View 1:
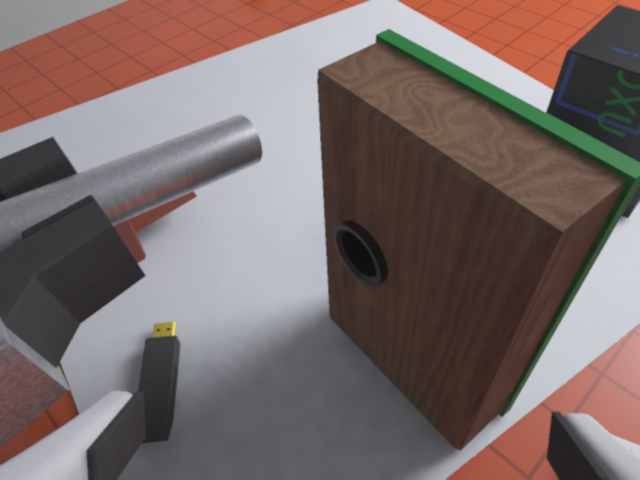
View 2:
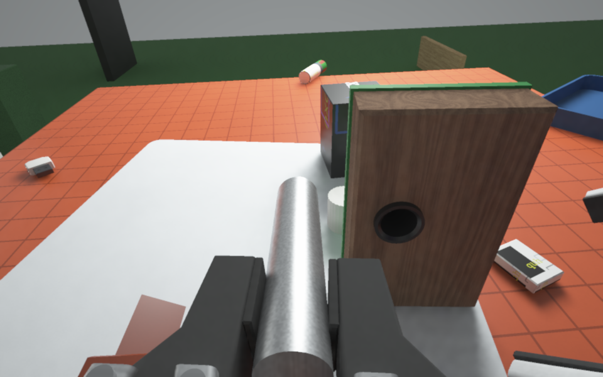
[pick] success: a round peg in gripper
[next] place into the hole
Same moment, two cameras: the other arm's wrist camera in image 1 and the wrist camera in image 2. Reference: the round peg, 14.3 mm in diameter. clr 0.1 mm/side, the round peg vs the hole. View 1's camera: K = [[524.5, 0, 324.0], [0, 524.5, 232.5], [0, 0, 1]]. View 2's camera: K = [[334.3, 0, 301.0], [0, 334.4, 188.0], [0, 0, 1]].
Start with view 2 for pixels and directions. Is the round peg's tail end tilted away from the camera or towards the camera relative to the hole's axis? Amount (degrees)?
7 degrees towards
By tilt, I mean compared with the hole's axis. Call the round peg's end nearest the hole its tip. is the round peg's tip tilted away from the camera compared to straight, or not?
yes
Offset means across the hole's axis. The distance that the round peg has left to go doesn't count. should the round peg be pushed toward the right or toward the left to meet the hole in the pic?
toward the right
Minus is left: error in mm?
-36 mm
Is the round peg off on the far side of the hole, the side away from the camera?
No
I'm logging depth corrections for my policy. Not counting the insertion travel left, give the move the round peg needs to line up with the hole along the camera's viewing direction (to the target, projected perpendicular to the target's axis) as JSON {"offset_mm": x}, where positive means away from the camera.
{"offset_mm": 26}
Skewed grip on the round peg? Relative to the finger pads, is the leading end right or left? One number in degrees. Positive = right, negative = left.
-3
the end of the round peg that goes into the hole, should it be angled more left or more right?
right
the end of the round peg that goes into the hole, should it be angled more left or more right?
right
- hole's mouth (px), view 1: [355, 256]
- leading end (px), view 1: [247, 139]
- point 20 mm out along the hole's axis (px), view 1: [296, 295]
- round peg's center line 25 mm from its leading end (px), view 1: [166, 171]
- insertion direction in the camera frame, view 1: [0.78, -0.49, 0.39]
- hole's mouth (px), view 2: [399, 225]
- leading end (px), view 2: [297, 195]
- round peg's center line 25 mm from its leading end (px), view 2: [296, 235]
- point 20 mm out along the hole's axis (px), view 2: [411, 263]
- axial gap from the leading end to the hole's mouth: 6 mm
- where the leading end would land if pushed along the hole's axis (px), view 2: [298, 185]
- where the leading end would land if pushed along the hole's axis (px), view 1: [265, 130]
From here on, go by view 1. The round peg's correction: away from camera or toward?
Toward the camera.
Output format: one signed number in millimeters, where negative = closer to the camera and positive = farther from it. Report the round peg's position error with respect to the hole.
11
